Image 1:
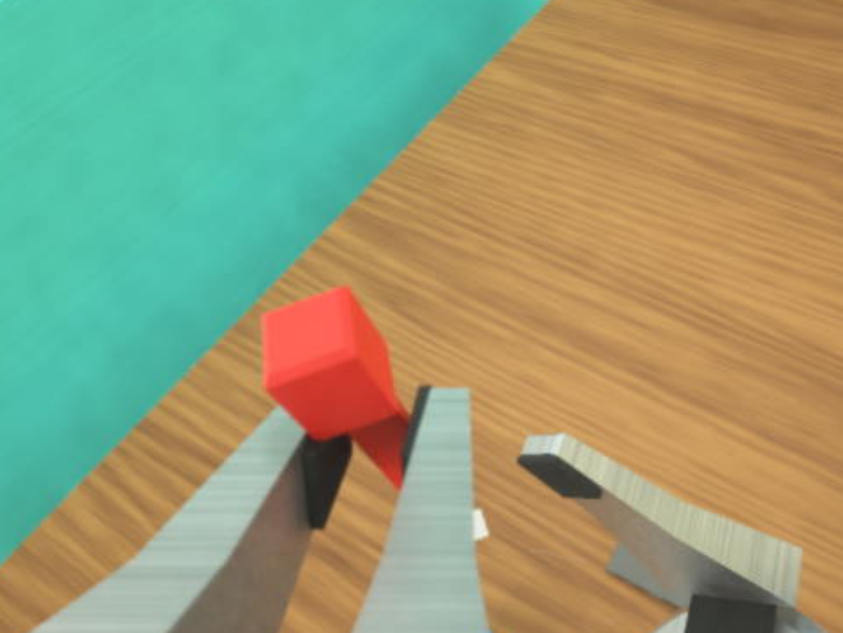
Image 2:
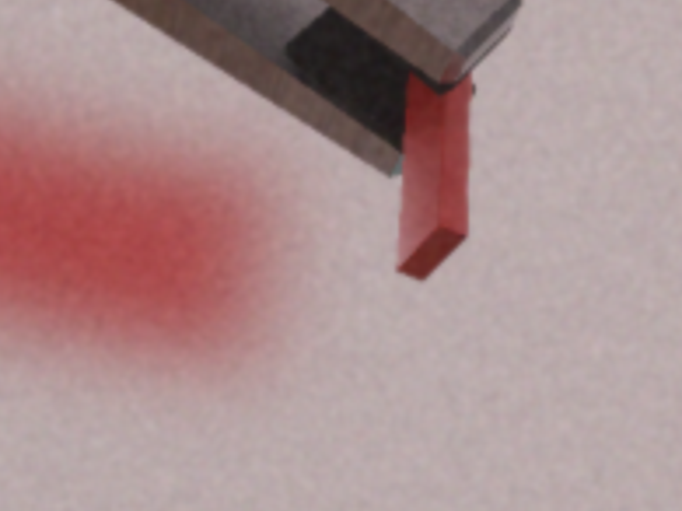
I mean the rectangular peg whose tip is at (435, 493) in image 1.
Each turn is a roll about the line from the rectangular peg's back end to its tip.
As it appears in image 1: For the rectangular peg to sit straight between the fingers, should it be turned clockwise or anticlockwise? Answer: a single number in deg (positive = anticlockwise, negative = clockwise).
-15.3
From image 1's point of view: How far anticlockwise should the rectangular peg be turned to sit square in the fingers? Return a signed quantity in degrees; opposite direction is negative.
-15.3
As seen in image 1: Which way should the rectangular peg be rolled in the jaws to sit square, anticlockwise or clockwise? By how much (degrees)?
clockwise, 15.3 deg
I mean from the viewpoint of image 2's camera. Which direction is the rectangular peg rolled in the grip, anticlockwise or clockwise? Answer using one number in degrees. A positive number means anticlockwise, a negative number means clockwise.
-15.3
